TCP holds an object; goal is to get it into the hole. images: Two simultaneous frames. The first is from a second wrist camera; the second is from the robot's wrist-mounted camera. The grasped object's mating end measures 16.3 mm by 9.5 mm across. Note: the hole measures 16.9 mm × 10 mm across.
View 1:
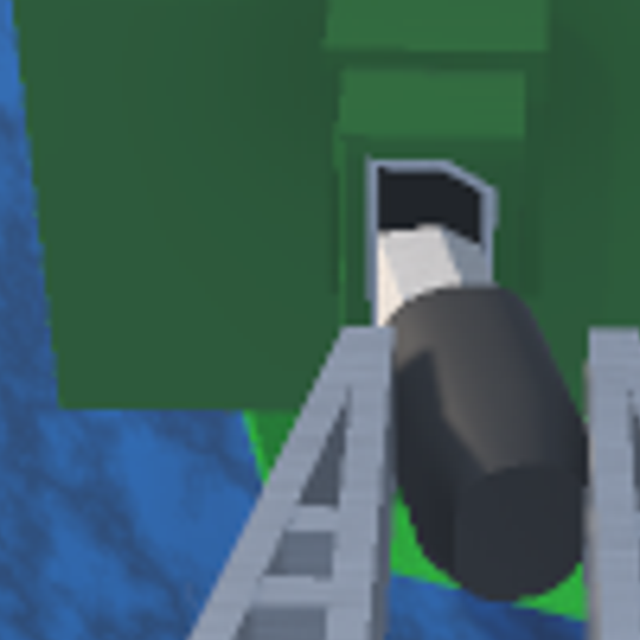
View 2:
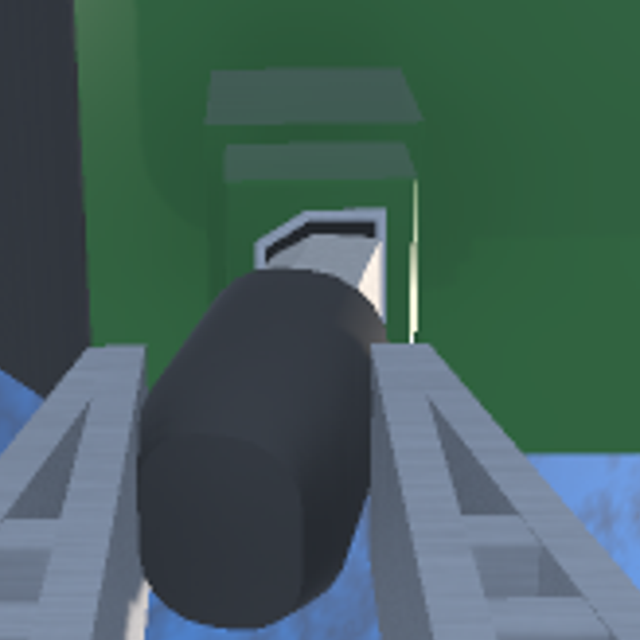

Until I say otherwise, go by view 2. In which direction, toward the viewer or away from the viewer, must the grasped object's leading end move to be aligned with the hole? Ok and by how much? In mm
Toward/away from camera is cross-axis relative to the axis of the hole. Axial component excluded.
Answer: 2 mm away
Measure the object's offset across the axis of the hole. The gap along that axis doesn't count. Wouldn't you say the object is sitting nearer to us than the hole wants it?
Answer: Yes
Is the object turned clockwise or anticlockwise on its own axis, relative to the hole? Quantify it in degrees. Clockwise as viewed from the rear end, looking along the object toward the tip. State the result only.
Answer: 0°
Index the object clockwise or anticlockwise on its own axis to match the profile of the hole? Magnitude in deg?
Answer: 0°
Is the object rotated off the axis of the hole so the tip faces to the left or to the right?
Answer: Right
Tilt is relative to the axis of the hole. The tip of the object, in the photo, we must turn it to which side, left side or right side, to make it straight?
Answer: left
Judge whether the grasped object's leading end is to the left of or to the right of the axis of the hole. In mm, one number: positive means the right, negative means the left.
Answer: 0
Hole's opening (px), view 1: [431, 244]
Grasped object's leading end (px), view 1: [427, 301]
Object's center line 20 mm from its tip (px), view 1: [476, 425]
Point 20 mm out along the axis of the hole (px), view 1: [424, 366]
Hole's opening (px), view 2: [320, 306]
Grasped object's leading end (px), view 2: [326, 321]
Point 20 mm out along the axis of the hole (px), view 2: [332, 402]
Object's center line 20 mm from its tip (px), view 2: [273, 425]
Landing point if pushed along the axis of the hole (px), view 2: [322, 290]
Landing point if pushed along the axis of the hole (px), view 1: [430, 258]
